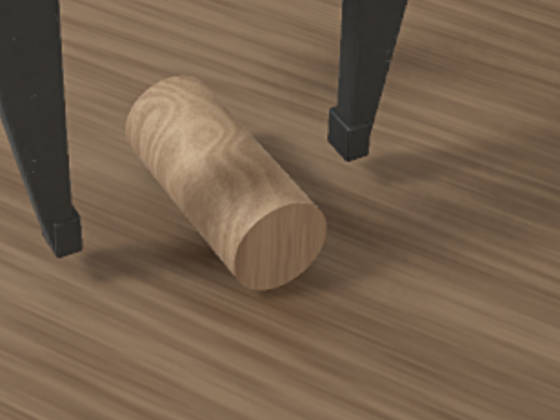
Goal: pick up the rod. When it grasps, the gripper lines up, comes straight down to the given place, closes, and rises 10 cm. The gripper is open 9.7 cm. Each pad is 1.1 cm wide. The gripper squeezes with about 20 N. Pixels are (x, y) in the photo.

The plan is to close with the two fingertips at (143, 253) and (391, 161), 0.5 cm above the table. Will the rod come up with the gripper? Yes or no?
Yes
